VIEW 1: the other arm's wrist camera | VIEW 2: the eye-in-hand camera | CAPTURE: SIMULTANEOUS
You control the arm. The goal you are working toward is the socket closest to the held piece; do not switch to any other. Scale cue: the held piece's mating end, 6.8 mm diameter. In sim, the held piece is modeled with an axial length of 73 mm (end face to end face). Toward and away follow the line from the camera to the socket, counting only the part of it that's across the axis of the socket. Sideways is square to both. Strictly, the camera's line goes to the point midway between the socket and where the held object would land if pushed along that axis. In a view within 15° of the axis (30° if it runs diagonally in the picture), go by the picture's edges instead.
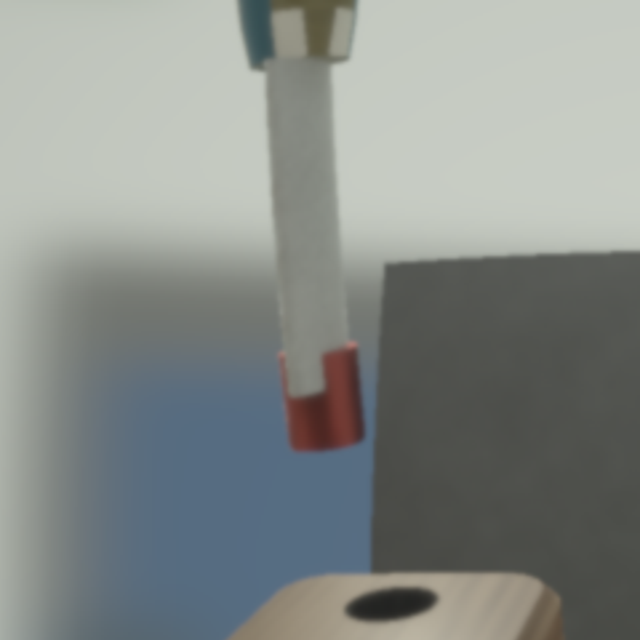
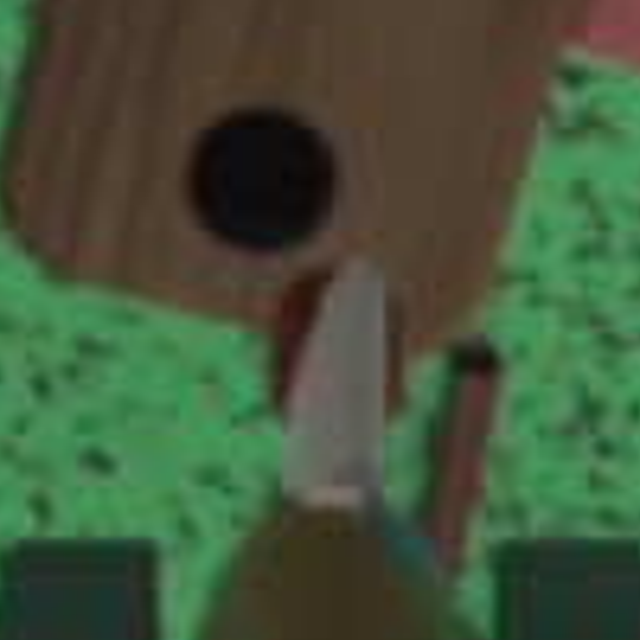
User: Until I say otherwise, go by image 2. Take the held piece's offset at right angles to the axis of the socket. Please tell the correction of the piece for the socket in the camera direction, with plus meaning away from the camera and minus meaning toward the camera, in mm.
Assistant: -3 mm
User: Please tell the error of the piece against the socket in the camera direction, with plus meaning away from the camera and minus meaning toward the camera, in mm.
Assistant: +3 mm
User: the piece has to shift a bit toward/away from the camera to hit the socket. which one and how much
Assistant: toward, 3 mm
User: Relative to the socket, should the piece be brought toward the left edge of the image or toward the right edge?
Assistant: It should be brought toward the left edge.
